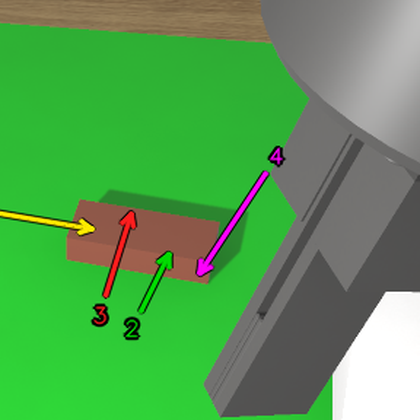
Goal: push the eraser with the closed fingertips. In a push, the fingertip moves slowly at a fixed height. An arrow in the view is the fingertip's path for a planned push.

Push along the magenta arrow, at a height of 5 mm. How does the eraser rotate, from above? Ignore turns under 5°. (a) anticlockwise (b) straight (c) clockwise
c
